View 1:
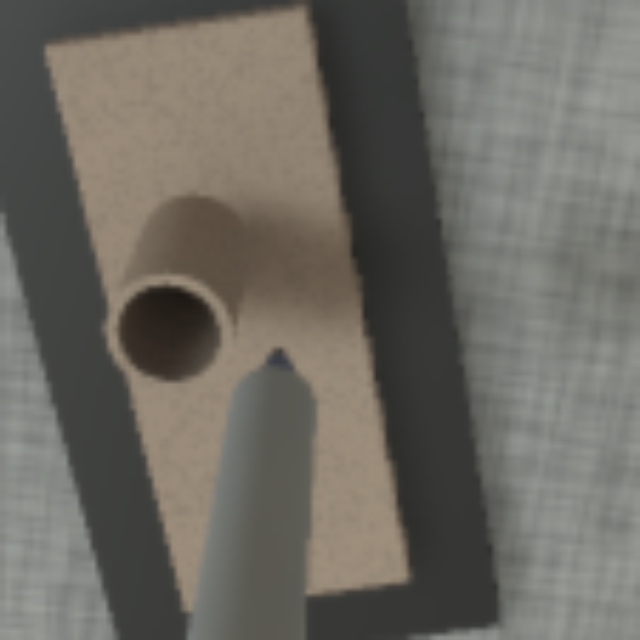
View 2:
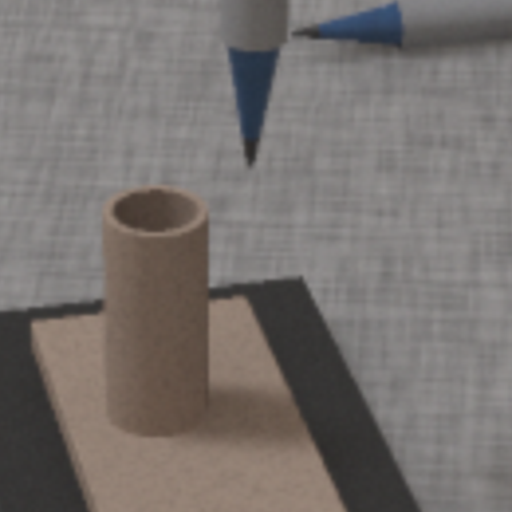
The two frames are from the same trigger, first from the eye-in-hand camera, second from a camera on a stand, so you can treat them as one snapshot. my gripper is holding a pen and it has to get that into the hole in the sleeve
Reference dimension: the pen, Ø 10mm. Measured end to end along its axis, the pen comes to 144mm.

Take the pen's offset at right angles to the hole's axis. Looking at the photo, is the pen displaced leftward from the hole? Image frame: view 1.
No
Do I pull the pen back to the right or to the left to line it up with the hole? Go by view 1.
left
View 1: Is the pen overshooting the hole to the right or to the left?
right
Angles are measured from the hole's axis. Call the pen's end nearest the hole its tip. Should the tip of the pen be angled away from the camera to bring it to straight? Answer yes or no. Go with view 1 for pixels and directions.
no
